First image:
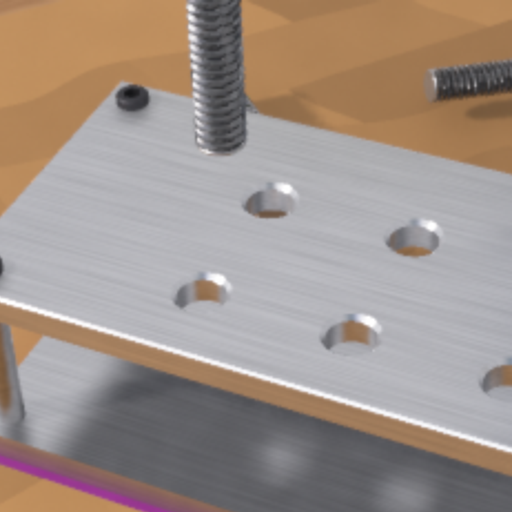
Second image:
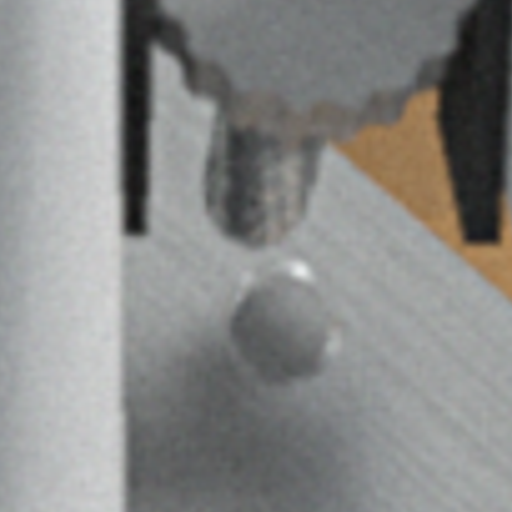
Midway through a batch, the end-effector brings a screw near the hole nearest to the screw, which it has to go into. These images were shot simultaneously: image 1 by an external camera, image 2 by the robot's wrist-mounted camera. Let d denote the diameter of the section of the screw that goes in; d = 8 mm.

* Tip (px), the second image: (254, 196)
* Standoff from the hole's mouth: 30.0 mm
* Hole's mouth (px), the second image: (281, 322)

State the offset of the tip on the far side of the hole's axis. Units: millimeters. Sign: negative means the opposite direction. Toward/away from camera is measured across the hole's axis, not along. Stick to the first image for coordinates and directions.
-1.5

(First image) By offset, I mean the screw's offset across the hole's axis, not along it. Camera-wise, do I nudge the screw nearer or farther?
farther
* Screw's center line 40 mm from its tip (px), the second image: (295, 27)
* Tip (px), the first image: (221, 142)
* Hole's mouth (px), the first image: (201, 292)
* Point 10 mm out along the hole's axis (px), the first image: (198, 243)
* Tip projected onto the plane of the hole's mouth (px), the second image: (231, 291)

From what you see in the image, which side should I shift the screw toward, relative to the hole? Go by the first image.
The left

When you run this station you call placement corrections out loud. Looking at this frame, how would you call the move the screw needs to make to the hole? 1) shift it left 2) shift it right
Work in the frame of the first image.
1
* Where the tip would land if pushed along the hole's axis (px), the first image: (229, 296)
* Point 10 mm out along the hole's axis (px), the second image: (290, 294)
